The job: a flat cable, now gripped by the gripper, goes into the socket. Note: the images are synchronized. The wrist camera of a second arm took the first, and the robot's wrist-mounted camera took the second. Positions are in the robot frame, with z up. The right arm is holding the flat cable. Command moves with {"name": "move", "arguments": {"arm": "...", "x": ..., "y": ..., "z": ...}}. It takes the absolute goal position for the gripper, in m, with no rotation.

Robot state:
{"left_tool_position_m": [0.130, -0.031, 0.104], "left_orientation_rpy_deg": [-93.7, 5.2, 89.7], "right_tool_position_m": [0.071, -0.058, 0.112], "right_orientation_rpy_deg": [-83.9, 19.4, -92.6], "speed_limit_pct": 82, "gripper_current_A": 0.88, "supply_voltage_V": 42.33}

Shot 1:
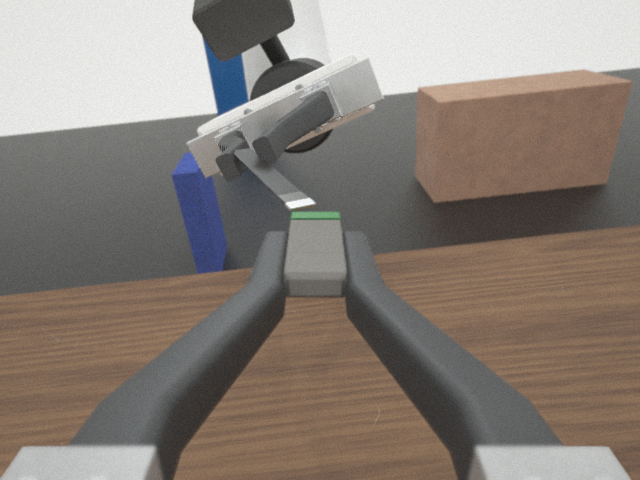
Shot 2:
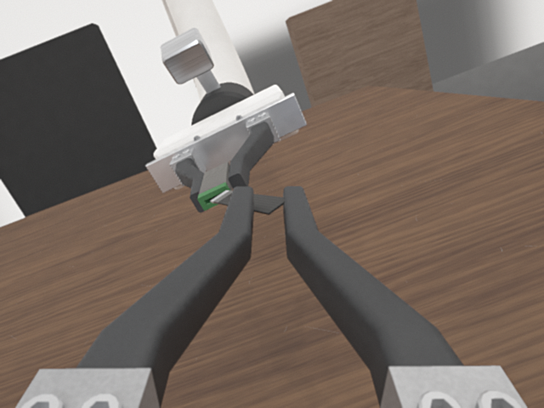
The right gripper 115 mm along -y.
{"name": "move", "arguments": {"arm": "right", "x": 0.071, "y": -0.173, "z": 0.112}}
